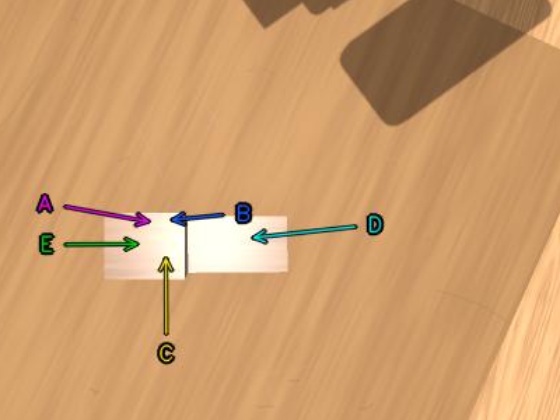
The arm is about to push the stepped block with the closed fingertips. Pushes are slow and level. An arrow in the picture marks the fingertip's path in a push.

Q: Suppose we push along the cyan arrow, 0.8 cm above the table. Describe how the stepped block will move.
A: It slides along with almost no turn.

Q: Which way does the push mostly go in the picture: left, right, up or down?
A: left

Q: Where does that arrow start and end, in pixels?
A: From (355, 226) to (254, 237)
